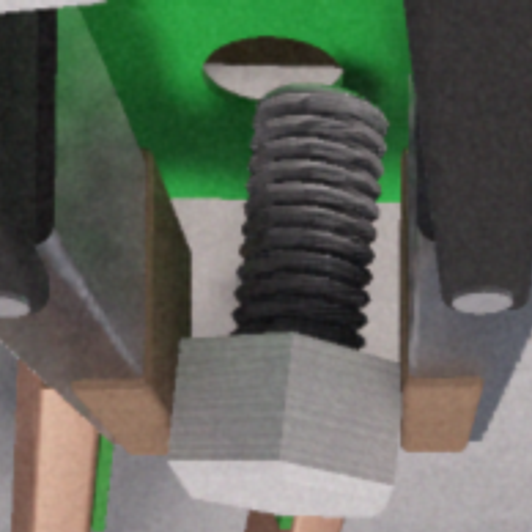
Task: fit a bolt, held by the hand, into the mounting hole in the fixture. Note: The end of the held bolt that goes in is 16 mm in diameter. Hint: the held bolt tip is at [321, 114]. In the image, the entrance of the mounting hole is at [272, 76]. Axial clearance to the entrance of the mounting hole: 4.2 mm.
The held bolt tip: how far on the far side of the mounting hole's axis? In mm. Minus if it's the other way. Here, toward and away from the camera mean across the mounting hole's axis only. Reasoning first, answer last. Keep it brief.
Leading end at [321, 114], mounting hole at [272, 76]
Gap along the axis ≈ 4.2 mm
Pushed straight in, it lands at [321, 80]
Its miss has a component of 2.5 px further from the camera
Scale that way ≈ 4.64 px/mm
Offset = 2.5 / 4.64 = 0.5 mm
So: +0.5

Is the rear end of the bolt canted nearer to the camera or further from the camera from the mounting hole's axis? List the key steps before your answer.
Leading end at [321, 114]
30 mm back along its center line: [295, 367]
If it were straight, that would be at [322, 365]
The difference has a component of 3.9 px further from the camera
At about 2.73 px/mm, that's 3.9 / 2.73 = 1.4 mm
Its rear end leans asin(1.4 / 30) = 3° that way, so its leading end points nearer to the camera
So: further

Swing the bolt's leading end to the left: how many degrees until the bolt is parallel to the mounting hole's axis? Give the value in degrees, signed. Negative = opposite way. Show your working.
Leading end at [321, 114]
30 mm back along its center line: [295, 367]
If it were straight, that would be at [322, 365]
The difference has a component of 26.9 px to the left
At about 8.69 px/mm, that's 26.9 / 8.69 = 3.1 mm
Its rear end leans asin(3.1 / 30) = 6° that way, so its leading end points to the right
So: +6

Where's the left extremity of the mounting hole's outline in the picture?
[201, 74]

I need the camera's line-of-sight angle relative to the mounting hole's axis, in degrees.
60 deg

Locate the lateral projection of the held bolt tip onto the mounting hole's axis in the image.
[272, 110]
